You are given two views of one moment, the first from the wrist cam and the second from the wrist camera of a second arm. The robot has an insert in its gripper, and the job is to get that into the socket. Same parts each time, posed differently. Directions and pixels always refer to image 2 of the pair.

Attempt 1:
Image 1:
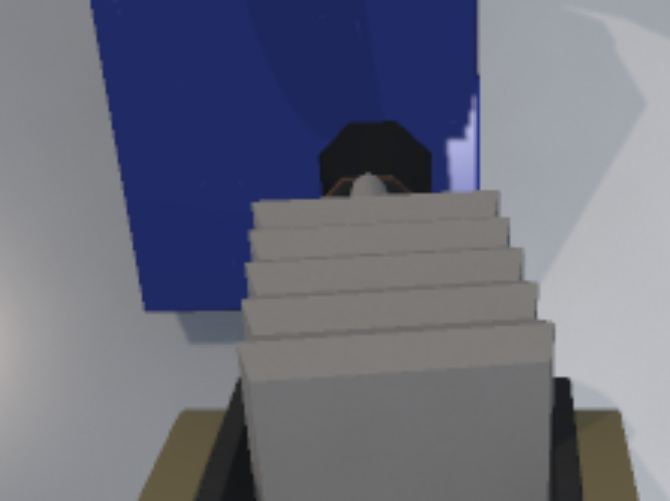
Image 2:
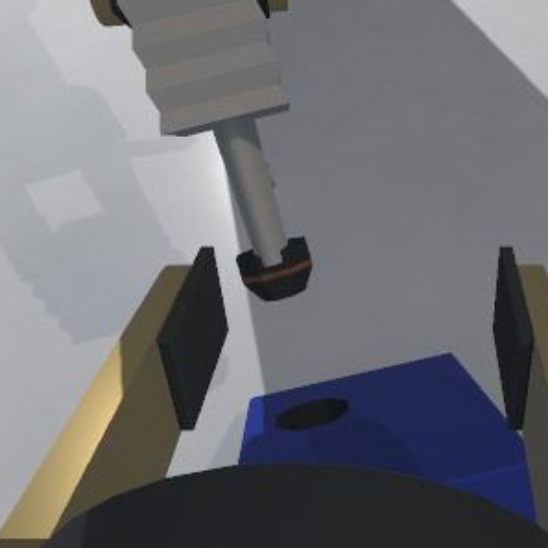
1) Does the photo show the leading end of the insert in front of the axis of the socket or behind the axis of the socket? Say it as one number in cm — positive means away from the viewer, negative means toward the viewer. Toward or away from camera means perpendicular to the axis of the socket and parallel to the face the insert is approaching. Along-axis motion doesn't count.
-0.64
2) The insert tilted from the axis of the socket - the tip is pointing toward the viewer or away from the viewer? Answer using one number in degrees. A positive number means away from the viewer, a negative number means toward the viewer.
2
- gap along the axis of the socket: 3.69 cm

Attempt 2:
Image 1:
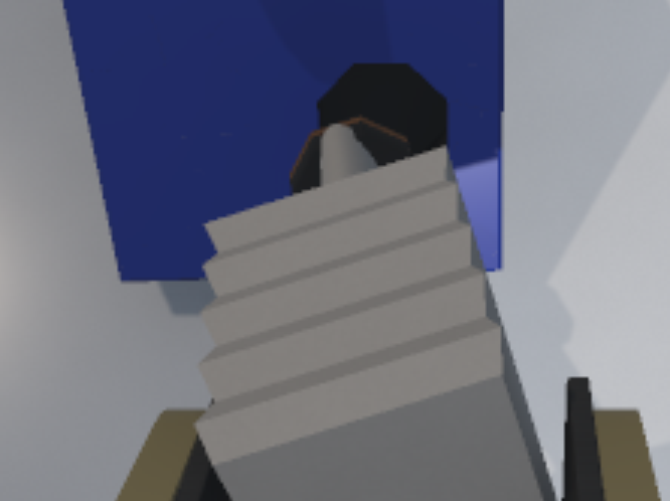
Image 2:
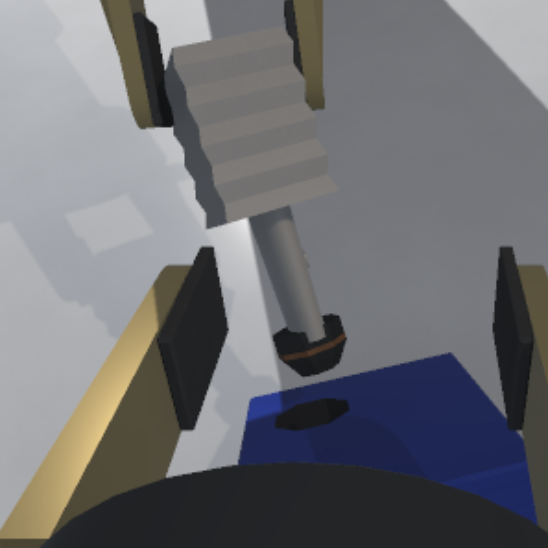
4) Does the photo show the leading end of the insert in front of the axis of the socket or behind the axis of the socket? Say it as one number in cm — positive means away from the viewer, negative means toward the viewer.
0.01
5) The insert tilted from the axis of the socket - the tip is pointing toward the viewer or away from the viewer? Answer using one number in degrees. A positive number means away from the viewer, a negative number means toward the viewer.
-3
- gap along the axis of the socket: 1.25 cm
